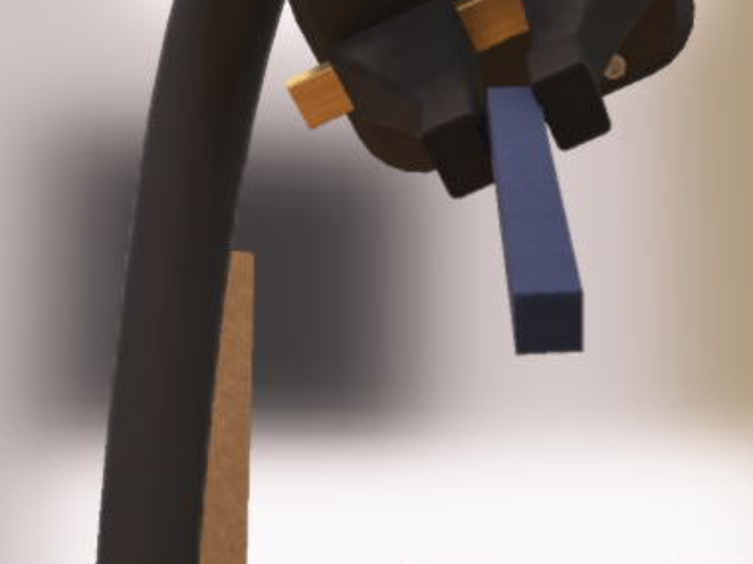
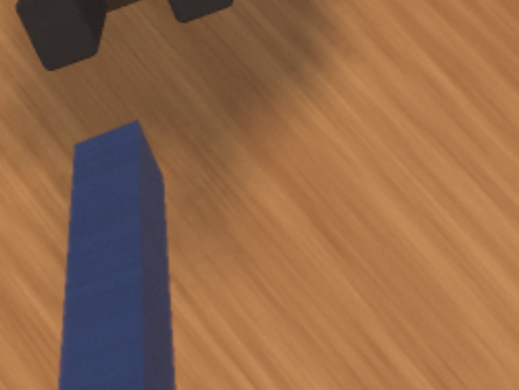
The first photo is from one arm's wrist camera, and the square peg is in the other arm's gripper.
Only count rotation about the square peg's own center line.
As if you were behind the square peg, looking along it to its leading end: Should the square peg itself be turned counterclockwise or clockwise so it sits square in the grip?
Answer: clockwise
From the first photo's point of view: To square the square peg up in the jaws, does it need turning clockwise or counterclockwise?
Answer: counterclockwise
